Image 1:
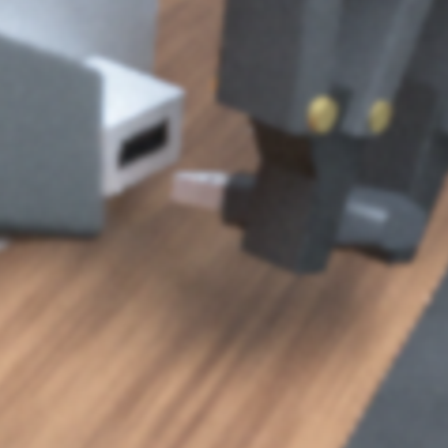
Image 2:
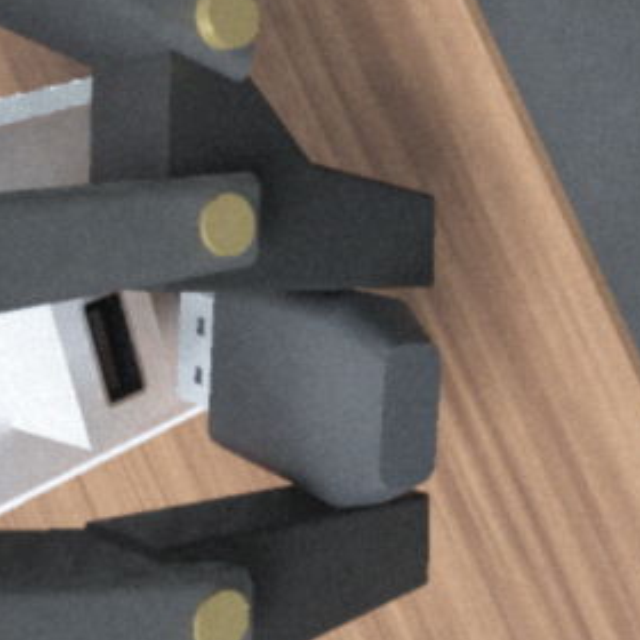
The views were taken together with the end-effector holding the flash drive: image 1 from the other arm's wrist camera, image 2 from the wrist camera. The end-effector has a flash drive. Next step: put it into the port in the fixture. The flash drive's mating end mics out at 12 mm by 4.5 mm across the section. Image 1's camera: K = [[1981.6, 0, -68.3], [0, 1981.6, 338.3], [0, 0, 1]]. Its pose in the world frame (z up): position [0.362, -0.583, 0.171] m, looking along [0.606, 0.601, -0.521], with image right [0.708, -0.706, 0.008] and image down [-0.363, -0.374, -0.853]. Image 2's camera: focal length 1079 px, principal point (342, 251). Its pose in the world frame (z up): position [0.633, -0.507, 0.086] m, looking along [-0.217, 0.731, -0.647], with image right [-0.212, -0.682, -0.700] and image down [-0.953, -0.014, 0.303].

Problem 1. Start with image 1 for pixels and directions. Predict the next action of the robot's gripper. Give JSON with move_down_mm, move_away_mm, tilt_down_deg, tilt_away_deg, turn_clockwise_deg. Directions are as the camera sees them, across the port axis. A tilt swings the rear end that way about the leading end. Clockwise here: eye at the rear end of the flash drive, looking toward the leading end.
{"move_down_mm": -3.3, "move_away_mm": -2.1, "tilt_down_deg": 9, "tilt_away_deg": 6, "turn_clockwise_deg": -18}
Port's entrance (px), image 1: (143, 143)
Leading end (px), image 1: (194, 186)
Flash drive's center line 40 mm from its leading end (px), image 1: (401, 228)
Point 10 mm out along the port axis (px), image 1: (190, 163)
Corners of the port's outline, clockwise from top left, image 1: (119, 141), (168, 119), (165, 146), (118, 168)
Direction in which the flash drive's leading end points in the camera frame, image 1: [-0.69, -0.21, 0.69]
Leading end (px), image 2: (196, 342)
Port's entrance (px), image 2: (114, 347)
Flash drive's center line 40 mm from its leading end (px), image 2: (407, 414)
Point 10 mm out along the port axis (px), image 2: (161, 354)
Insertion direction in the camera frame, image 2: [-0.68, -0.01, 0.73]
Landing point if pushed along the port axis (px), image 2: (141, 335)
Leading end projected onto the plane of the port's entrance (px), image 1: (141, 164)

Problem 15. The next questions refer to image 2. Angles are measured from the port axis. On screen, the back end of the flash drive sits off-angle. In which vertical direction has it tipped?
Down

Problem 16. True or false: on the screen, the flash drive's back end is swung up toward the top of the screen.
False
